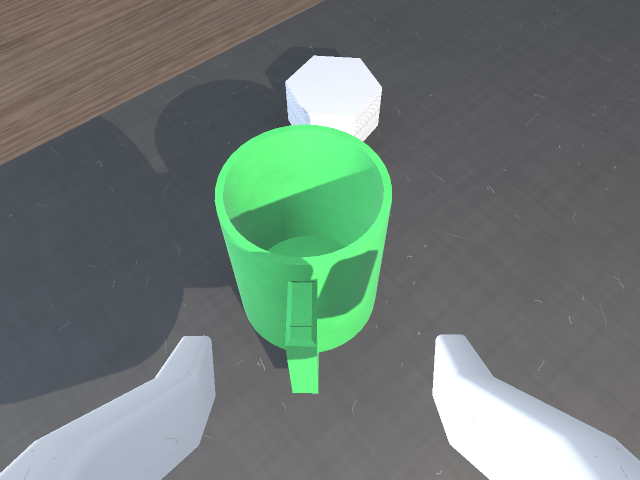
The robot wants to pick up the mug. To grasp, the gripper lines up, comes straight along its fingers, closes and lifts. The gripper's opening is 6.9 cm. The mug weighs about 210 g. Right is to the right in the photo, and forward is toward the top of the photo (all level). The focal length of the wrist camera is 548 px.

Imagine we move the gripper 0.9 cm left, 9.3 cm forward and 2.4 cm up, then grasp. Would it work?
No

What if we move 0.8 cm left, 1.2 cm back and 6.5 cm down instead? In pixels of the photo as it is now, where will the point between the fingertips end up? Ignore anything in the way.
[303, 452]

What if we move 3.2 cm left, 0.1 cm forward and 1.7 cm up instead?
[214, 343]

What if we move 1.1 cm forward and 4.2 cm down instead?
[323, 378]

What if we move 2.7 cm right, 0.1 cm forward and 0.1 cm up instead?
[410, 363]

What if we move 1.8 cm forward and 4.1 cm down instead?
[323, 360]

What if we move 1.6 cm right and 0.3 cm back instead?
[374, 376]

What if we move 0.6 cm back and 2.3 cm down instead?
[323, 409]
